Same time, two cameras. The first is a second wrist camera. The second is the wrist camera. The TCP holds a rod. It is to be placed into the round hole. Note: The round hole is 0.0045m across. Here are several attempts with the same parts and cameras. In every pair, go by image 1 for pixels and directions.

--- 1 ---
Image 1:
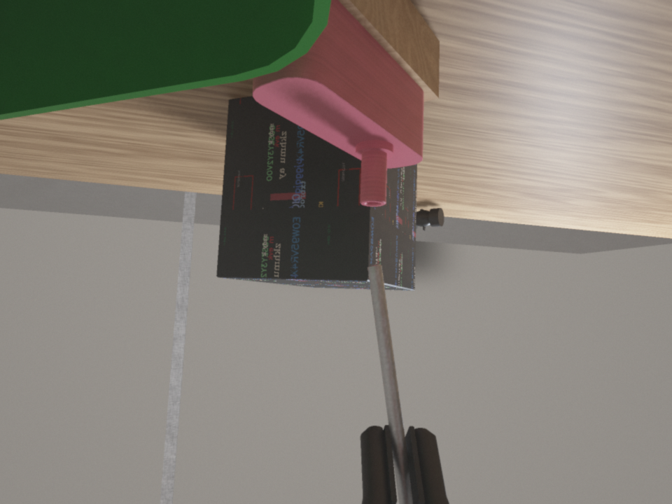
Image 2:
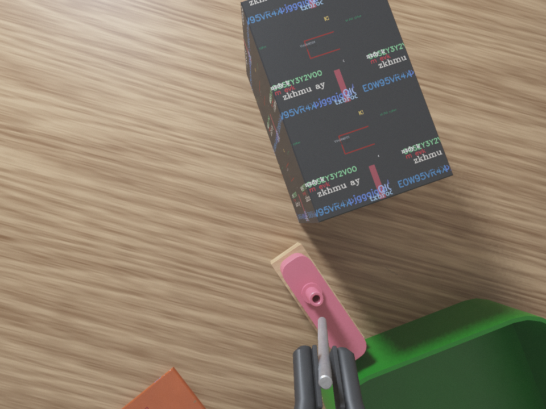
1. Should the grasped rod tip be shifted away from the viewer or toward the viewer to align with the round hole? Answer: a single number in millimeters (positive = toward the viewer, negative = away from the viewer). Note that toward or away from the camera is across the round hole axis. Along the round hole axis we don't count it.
-6
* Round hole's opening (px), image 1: (372, 203)
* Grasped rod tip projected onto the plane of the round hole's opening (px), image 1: (376, 199)
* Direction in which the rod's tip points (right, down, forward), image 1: [-0.12, -0.99, 0.12]

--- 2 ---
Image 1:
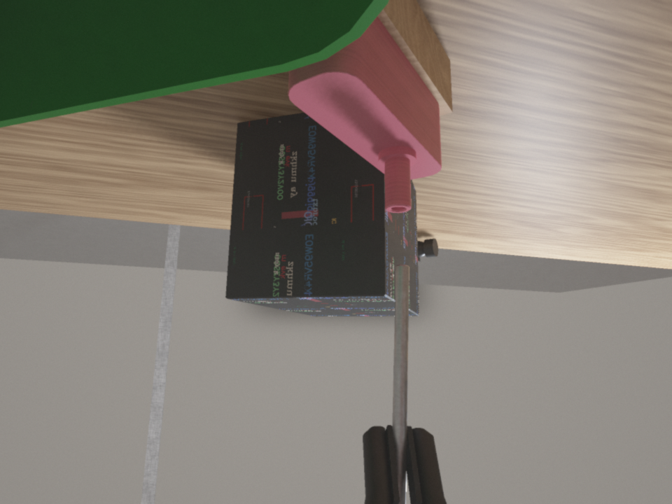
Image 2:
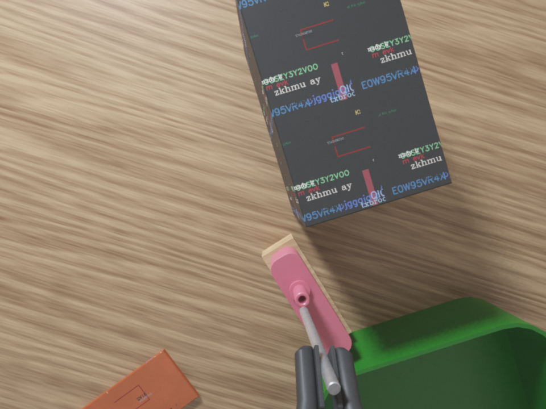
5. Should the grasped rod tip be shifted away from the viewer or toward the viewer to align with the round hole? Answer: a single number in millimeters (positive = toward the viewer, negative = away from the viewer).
+1
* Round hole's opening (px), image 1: (398, 209)
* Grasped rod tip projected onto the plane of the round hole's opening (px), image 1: (401, 209)
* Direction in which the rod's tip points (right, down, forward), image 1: [0.05, -0.97, 0.22]

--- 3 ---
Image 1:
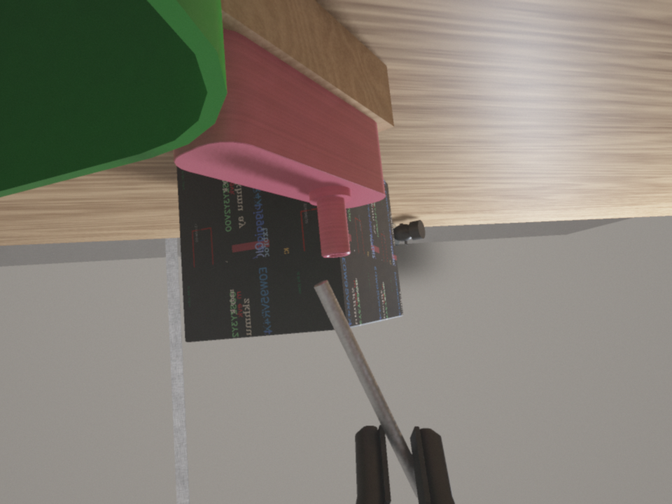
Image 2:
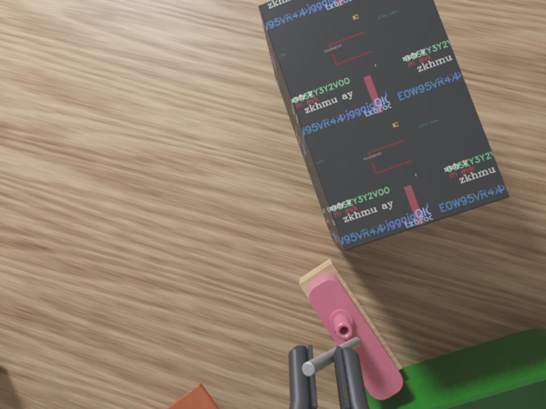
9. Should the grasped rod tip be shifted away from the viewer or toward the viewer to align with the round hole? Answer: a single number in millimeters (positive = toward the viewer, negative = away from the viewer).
-2
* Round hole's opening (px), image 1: (336, 255)
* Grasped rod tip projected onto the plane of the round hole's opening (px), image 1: (317, 256)
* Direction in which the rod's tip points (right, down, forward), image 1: [-0.43, -0.90, -0.06]

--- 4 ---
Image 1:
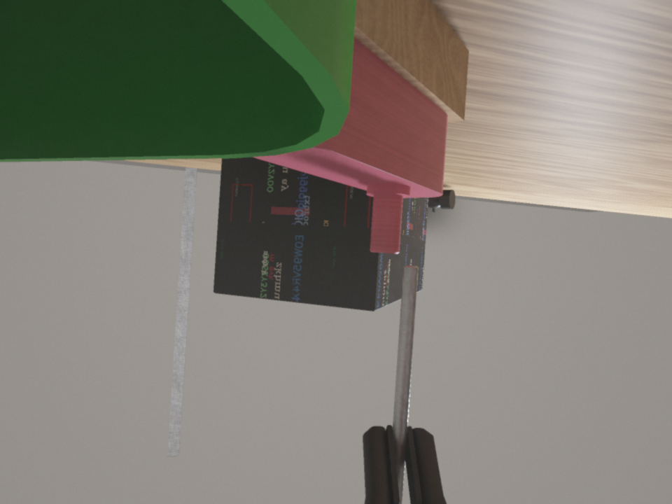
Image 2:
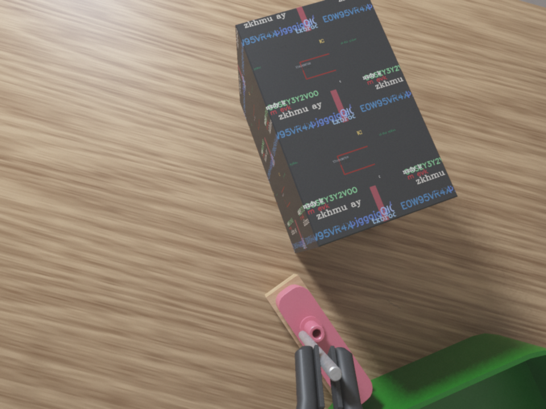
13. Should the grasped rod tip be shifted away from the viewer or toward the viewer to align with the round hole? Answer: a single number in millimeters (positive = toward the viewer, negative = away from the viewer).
+1
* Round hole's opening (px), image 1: (384, 252)
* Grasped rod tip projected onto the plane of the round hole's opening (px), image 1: (411, 254)
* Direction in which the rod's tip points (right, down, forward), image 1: [0.06, -1.00, -0.02]
